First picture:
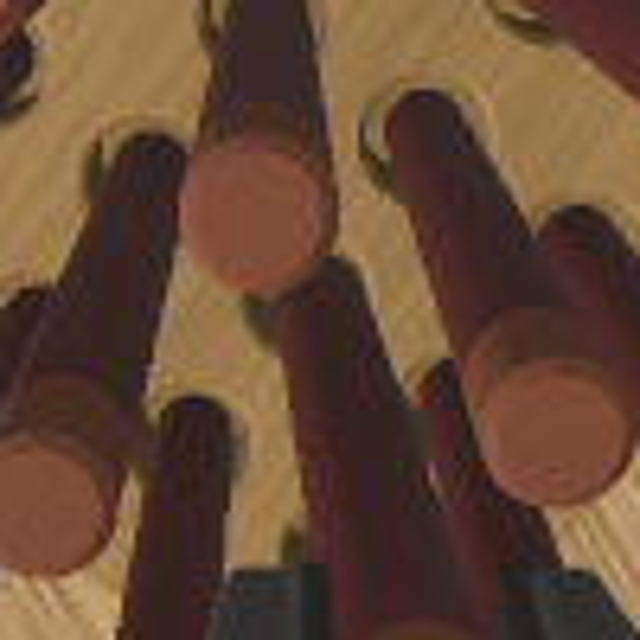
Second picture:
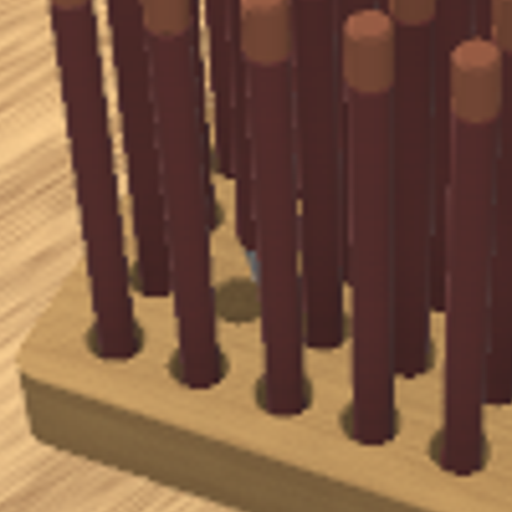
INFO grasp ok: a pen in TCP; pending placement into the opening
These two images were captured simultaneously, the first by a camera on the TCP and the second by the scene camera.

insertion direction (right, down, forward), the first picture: [0.04, -0.30, 0.95]

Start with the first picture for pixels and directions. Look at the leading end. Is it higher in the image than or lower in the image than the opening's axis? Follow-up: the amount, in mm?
4.8 mm higher
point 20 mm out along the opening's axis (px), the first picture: (310, 336)

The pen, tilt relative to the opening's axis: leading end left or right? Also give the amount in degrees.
2 degrees left
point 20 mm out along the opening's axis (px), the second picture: (235, 245)
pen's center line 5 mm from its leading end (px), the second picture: (257, 270)

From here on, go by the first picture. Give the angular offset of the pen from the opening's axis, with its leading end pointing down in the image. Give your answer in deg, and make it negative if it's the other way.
1
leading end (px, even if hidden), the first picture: (310, 266)
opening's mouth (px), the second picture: (239, 300)
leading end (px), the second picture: (257, 283)
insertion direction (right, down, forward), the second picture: [0.01, 0.66, 0.75]
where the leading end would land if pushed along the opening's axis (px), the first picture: (310, 257)
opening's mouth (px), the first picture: (307, 297)
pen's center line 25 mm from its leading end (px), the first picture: (321, 310)
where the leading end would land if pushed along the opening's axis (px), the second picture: (258, 297)

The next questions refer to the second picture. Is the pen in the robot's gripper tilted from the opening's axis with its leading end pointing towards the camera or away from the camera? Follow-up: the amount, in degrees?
Unclear from this view: probably between 16 degrees towards and 13 degrees away. A closer look or another angle would help.
